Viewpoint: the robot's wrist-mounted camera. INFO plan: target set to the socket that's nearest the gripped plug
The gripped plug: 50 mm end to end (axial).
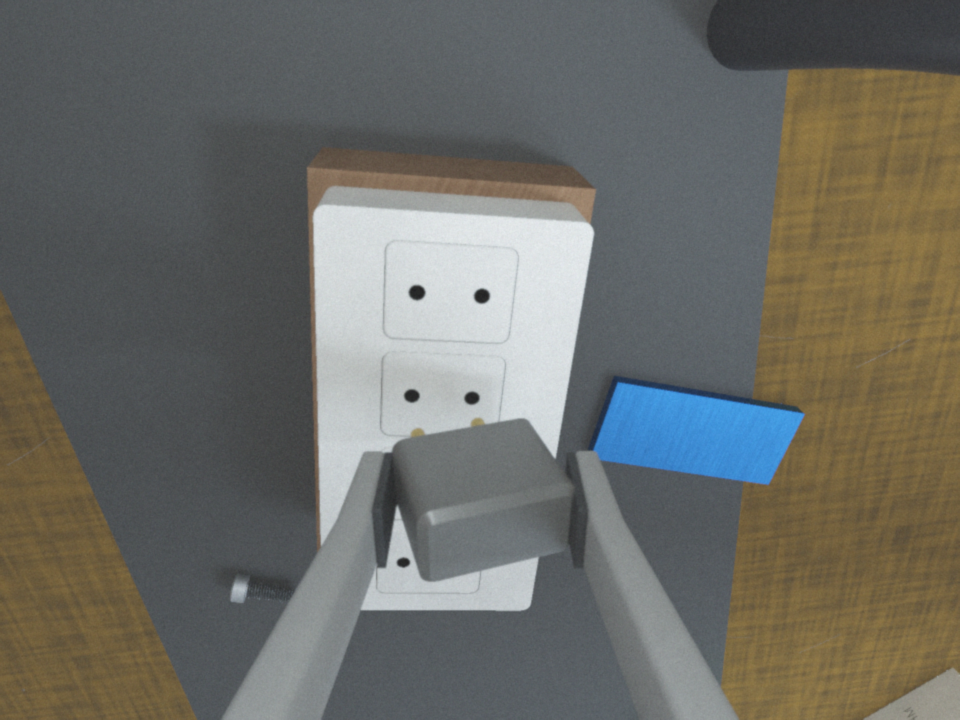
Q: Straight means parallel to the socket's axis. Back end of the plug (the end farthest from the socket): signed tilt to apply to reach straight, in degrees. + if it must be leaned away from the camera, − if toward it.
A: -2°

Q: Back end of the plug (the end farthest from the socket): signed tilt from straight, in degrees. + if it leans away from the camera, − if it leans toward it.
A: 2°

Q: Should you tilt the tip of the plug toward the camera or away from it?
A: away

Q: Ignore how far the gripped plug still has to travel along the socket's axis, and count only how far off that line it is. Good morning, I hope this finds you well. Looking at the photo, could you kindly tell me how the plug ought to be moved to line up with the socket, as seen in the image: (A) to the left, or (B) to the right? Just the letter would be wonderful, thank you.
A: A

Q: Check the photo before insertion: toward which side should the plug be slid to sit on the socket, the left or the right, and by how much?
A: The left, 1.0 mm

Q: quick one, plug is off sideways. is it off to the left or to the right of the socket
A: to the right

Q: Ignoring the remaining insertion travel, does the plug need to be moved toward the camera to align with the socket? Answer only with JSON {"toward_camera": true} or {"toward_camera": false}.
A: {"toward_camera": true}

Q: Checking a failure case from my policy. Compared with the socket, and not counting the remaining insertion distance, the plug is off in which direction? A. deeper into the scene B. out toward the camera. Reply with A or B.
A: A

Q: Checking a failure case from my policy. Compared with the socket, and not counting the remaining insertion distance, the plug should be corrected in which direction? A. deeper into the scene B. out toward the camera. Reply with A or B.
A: B

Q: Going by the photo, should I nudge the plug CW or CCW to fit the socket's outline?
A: Nudge it 5° CW.

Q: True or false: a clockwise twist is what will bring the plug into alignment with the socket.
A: True

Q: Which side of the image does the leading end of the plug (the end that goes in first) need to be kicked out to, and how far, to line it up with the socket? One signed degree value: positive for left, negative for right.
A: -13°
